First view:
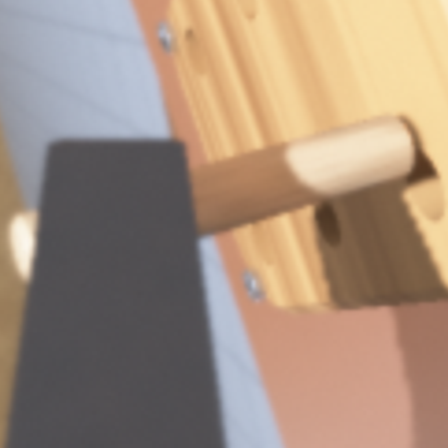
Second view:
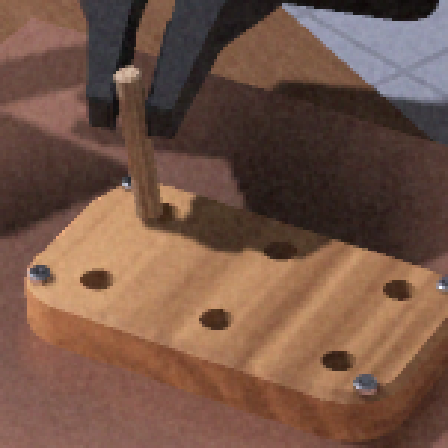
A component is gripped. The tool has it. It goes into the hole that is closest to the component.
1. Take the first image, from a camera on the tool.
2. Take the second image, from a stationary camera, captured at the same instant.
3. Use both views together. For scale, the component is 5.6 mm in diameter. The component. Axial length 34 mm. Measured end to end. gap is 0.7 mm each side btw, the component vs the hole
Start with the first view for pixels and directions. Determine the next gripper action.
Tilt the component's tail end 2.2 deg down in the image and 7.2 deg farther from the camera, pivoting on its tip. Move the component 0.4 cm down in the image and 0.1 cm farther from the camera. Then push it straight in.
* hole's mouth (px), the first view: (424,184)
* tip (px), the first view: (399,144)
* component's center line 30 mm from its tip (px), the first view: (70,239)
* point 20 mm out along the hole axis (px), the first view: (214,259)
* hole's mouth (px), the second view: (163,213)
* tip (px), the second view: (149,215)
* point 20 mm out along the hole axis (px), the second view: (164,131)
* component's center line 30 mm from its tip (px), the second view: (130,89)
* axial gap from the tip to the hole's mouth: 0.1 cm
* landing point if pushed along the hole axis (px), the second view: (149,221)
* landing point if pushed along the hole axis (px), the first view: (414,139)
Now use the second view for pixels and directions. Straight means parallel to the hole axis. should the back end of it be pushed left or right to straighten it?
right
